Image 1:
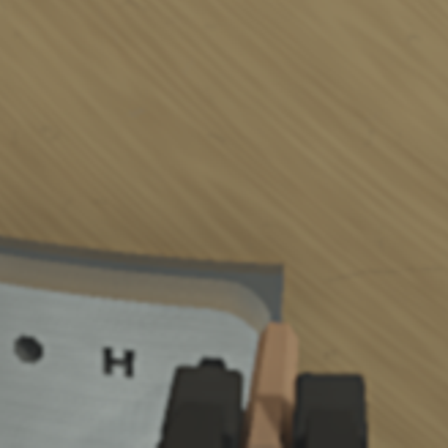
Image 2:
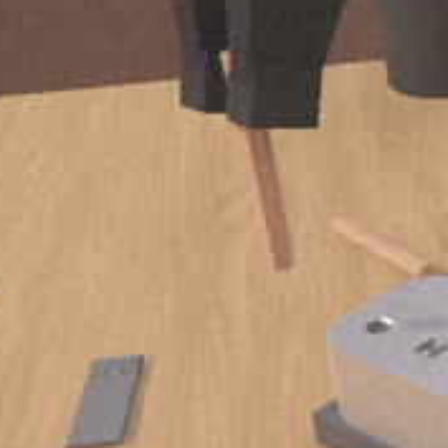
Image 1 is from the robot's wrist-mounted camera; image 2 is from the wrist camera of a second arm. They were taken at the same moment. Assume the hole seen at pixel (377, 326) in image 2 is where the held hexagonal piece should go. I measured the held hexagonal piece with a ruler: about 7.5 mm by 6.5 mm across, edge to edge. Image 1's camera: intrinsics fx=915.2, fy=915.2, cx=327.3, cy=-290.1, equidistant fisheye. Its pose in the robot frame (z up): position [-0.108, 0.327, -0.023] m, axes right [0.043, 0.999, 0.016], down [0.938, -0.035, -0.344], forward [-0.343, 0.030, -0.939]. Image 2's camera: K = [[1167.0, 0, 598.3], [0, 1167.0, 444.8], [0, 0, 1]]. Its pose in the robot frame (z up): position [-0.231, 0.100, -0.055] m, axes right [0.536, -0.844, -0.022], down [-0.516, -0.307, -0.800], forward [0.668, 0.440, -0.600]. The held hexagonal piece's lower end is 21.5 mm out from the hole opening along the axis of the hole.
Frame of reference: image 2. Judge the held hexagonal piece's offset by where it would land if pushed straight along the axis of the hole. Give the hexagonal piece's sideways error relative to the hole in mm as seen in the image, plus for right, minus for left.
-22.2 mm
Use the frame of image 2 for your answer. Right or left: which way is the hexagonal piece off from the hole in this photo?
It's off to the left.
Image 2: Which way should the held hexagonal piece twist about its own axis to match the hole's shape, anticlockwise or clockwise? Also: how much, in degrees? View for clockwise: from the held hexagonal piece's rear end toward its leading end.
0.0°
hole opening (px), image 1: [211, 371]
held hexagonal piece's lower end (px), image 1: [278, 338]
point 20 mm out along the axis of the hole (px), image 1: [201, 405]
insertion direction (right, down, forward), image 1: [-0.02, 0.34, 0.94]
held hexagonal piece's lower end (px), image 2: [281, 266]
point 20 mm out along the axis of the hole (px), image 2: [367, 261]
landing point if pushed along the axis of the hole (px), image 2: [295, 336]
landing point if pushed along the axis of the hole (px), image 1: [281, 306]
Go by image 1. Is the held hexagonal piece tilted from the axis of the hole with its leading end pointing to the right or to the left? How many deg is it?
0.0°
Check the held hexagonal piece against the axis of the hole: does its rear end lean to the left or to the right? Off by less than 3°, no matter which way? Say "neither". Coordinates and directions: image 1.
neither
